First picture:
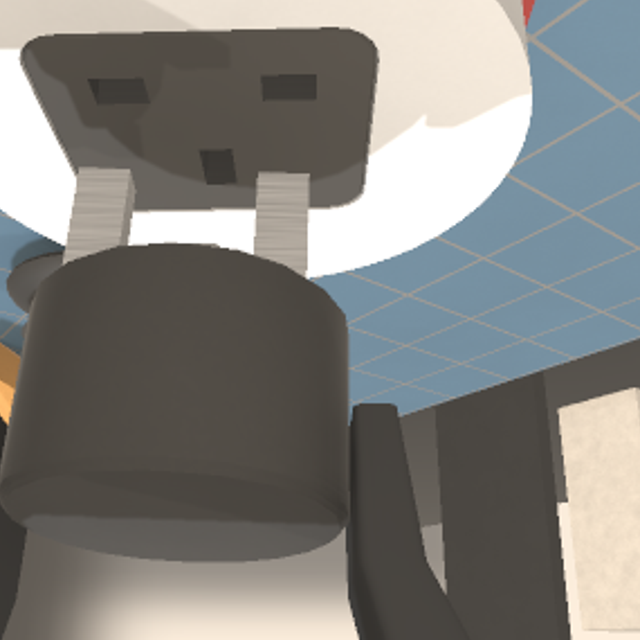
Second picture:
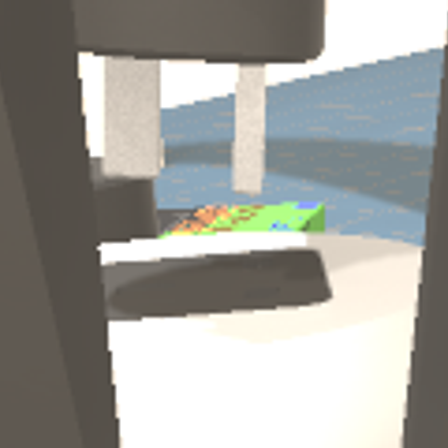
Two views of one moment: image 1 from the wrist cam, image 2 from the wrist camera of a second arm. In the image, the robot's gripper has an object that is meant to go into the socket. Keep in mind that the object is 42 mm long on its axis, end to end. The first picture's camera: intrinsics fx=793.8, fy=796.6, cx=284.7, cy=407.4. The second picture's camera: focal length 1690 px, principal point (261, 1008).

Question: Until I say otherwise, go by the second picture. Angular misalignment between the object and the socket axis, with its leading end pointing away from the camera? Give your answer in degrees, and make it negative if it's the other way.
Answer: -1
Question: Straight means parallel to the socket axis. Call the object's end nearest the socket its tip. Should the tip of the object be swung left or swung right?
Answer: It should be swung right.
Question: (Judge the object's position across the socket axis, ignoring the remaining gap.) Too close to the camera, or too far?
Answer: Too far.
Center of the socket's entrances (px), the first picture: (212, 135)
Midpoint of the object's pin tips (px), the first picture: (203, 225)
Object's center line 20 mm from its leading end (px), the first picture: (191, 356)
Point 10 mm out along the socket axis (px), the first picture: (210, 198)
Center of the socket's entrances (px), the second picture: (195, 282)
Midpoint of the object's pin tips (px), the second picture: (183, 179)
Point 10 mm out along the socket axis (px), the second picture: (189, 209)
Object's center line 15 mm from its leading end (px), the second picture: (185, 61)
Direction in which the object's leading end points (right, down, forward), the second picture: [-0.04, 0.84, 0.53]
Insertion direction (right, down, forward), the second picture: [0.07, 0.83, 0.56]
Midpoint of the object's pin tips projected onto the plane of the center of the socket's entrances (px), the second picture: (192, 281)
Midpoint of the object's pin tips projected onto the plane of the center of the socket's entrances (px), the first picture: (206, 138)
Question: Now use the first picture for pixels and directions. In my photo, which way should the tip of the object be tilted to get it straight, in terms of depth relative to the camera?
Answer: Toward the camera
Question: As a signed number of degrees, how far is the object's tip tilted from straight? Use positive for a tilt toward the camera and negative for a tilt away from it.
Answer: -6°
